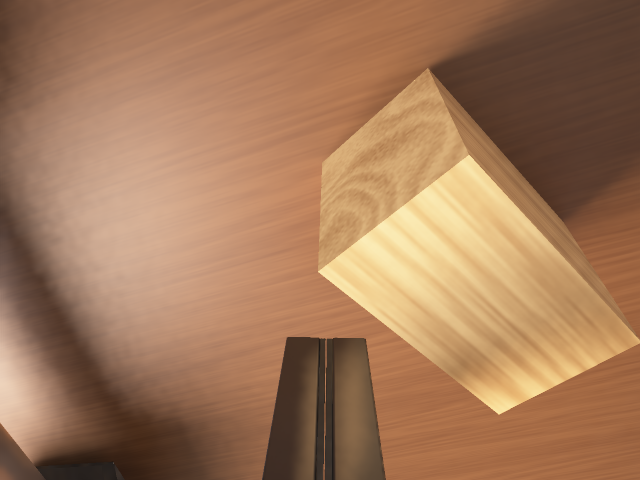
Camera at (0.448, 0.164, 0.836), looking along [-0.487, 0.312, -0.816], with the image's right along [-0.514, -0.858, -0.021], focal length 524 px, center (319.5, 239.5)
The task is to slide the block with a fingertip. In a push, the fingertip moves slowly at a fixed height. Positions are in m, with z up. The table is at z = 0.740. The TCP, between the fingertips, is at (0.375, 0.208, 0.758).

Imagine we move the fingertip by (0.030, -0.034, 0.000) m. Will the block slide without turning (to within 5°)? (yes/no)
no
